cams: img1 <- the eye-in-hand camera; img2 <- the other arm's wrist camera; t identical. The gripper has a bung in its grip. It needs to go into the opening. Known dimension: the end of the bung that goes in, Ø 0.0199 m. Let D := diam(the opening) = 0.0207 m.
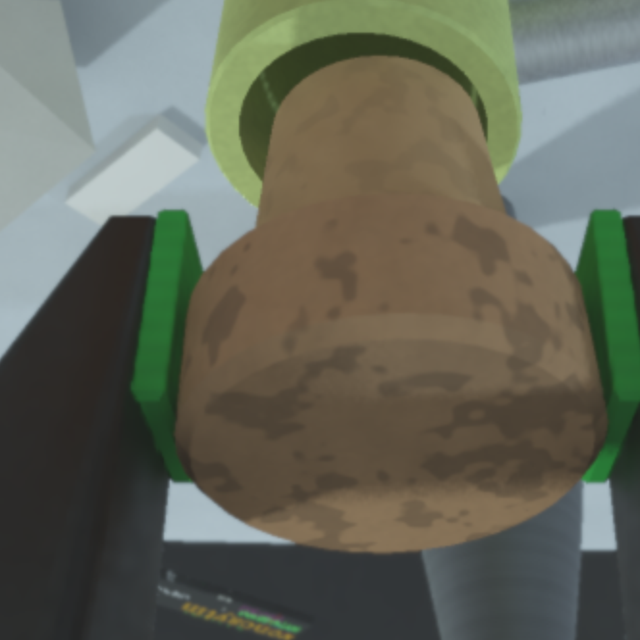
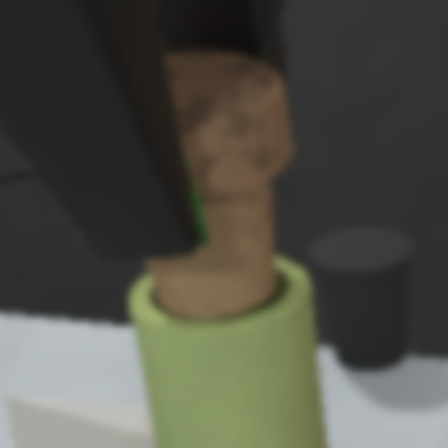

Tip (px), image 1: (376, 140)
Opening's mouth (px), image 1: (363, 136)
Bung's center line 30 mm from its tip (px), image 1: (392, 451)
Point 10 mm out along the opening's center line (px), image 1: (361, 221)
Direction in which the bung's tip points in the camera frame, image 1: [-0.04, -0.76, 0.65]
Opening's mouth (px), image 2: (219, 288)
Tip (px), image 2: (216, 288)
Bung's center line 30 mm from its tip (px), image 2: (180, 92)
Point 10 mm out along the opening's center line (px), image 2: (210, 225)
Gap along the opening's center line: 0.5 mm
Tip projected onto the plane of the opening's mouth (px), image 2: (217, 292)
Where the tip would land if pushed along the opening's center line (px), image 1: (376, 135)

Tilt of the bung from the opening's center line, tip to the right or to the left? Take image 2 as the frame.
Right

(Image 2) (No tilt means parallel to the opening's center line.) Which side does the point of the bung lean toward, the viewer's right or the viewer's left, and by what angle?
The viewer's right, 1.7°

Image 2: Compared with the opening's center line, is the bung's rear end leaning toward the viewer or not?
Yes

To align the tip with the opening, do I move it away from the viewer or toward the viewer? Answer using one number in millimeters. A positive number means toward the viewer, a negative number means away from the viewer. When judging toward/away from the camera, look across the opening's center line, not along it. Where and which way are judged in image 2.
-1.0

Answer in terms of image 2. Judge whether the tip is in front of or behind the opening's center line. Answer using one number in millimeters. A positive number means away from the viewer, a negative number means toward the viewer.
-1.0
